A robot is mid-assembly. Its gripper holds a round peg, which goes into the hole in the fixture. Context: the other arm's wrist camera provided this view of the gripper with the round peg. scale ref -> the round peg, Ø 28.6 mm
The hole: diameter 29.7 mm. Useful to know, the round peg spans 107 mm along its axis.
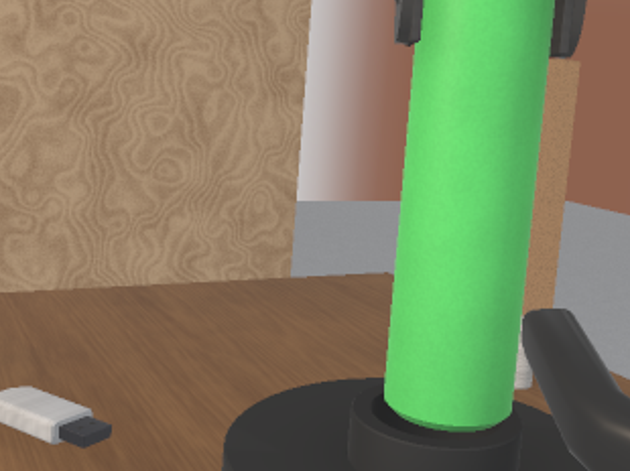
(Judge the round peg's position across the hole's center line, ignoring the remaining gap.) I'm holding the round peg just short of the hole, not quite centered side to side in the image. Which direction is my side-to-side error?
Rightward.
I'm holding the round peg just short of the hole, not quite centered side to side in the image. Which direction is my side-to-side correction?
Leftward.
